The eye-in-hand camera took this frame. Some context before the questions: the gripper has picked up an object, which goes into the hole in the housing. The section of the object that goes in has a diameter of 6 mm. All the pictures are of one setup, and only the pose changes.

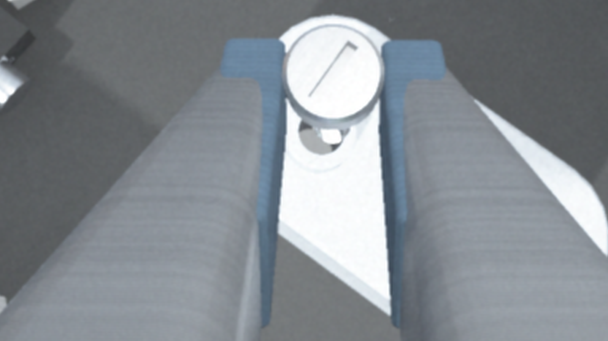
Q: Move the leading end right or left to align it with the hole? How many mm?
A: Left, 1 mm
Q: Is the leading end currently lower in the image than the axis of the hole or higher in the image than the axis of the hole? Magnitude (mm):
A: Higher, 1 mm
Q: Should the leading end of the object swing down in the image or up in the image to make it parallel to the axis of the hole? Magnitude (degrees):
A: 0°
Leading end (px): (332, 123)
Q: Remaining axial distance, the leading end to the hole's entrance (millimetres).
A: Can't tell exactly from nearly end-on: about 0 to 7 mm. A side view would settle it.

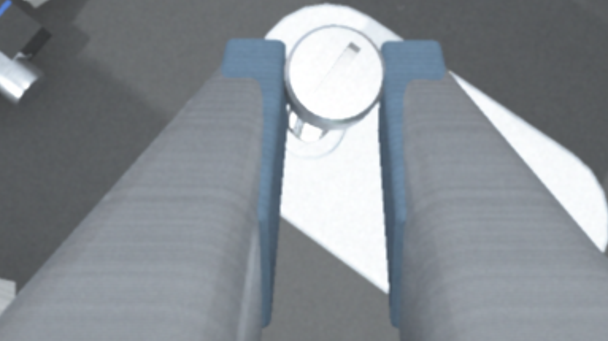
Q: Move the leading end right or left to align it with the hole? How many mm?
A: 0 mm
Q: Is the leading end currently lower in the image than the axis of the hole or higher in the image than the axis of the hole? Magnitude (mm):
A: Lower, 1 mm
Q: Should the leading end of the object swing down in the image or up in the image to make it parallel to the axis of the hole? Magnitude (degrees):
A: Down, 1°
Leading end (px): (310, 121)
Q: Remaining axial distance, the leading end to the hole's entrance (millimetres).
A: Can't tell exactly from nearly end-on: about 0 to 7 mm. A side view would settle it.

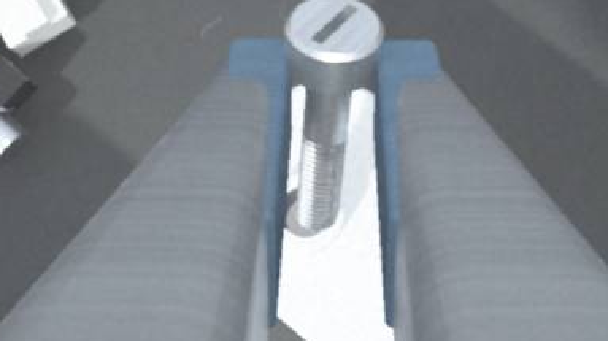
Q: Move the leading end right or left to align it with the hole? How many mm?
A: Left, 2 mm
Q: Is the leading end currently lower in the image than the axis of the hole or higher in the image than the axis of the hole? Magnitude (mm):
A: Lower, 1 mm
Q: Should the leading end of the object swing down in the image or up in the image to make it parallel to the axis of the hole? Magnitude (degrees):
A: Up, 33°
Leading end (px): (317, 215)
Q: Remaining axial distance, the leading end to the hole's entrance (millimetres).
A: Can't tell exactly from nearly end-on: about 0 to 4 mm. A side view would settle it.

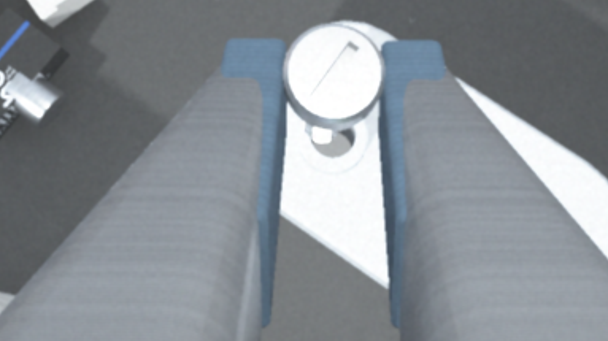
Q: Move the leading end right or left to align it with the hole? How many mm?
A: Right, 2 mm
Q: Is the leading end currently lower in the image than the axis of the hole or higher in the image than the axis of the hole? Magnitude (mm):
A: 0 mm
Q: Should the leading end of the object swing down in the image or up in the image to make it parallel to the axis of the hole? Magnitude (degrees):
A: 0°
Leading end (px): (322, 122)
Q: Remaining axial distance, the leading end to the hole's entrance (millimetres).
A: Can't tell exactly from nearly end-on: about 0 to 11 mm. A side view would settle it.

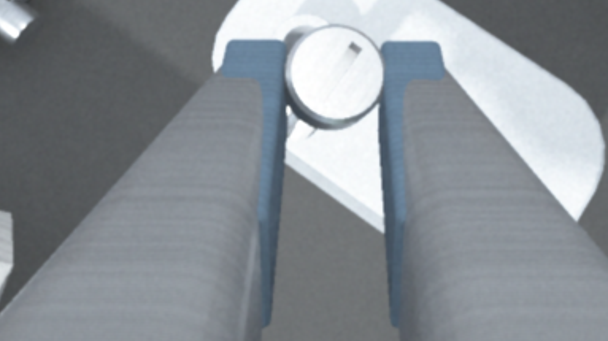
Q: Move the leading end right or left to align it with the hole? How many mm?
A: Right, 1 mm
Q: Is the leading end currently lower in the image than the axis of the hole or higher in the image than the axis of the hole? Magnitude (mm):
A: Lower, 12 mm
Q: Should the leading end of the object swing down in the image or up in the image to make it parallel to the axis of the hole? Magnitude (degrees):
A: 0°
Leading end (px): (298, 121)
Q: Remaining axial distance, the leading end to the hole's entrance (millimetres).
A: Can't tell exactly from nearly end-on: about 0 to 4 mm. A side view would settle it.

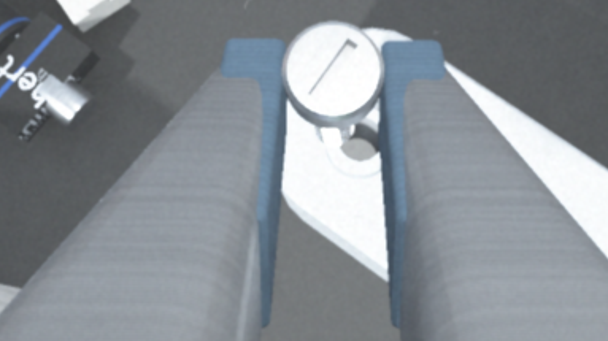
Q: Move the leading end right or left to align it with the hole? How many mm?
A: Right, 4 mm
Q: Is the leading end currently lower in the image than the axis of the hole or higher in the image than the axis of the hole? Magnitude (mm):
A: 0 mm
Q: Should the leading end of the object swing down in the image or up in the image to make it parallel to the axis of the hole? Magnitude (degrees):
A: 0°
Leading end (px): (333, 127)
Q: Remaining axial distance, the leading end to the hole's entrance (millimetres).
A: Can't tell exactly from nearly end-on: about 0 to 13 mm. A side view would settle it.

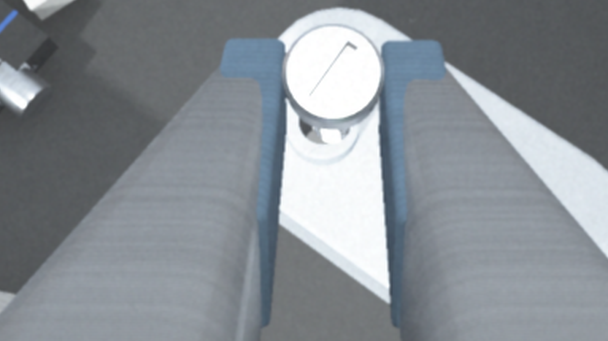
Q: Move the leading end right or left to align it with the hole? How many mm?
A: Left, 2 mm
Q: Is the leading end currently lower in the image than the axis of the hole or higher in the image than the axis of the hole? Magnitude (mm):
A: Lower, 1 mm
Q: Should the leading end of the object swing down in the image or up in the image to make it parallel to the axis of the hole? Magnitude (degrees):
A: Down, 4°
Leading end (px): (332, 123)
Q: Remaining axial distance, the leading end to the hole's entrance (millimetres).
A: Can't tell exactly from nearly end-on: about 0 to 3 mm. A side view would settle it.

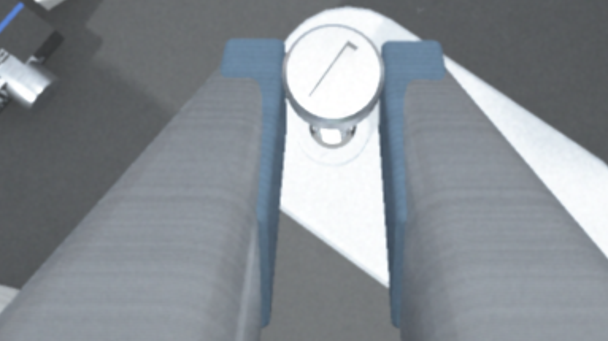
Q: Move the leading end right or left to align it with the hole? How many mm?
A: 0 mm
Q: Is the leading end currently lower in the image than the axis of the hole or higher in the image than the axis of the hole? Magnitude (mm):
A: 0 mm
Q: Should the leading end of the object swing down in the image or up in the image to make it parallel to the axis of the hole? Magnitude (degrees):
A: 0°
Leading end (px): (332, 123)
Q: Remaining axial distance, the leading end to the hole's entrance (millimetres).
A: Can't tell exactly from nearly end-on: about 0 to 4 mm. A side view would settle it.
